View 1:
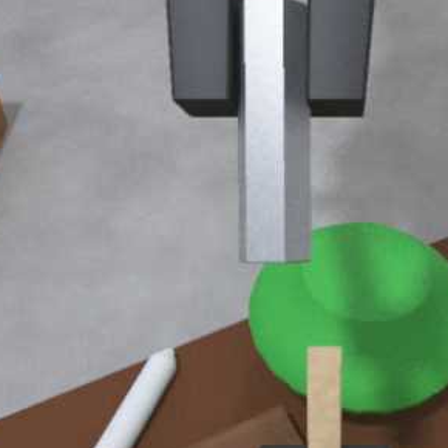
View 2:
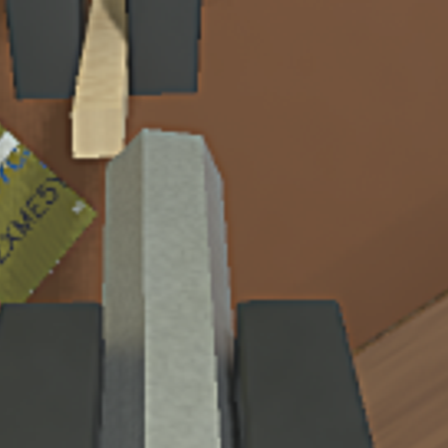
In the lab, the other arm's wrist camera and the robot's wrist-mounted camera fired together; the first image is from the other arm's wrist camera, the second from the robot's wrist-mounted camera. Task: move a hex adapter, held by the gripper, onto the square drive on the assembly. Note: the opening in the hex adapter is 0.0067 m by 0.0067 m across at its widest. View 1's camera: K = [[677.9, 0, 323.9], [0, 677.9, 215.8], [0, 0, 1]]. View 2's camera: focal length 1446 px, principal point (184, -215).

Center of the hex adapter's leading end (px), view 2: (164, 170)
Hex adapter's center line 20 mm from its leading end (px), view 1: (273, 148)
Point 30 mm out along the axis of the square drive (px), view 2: (83, 243)
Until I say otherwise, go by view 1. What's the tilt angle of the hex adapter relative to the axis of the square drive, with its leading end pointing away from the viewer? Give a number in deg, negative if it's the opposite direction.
-17
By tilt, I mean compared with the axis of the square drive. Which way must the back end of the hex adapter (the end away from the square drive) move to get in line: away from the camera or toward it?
Toward it
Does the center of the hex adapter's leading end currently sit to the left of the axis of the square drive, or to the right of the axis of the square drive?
Left
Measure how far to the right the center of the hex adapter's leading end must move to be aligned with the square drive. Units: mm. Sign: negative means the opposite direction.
8.8
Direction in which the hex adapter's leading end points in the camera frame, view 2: [-0.03, -0.44, 0.90]
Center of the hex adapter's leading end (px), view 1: (274, 261)
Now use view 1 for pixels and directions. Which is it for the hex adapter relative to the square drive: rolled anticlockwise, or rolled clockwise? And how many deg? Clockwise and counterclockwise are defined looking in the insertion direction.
19° anticlockwise
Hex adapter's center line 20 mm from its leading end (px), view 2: (167, 303)
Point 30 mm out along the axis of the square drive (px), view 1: (324, 200)
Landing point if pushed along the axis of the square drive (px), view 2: (164, 105)
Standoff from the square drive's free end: 19.7 mm
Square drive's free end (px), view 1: (324, 354)
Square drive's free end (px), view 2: (97, 133)
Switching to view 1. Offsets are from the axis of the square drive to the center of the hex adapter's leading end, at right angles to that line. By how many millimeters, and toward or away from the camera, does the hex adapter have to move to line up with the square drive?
3.1 mm away from the camera.
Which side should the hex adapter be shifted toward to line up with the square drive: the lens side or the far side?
the far side
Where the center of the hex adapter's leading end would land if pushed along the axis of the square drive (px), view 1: (276, 363)
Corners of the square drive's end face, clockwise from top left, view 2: (71, 110), (121, 109), (123, 156), (73, 158)
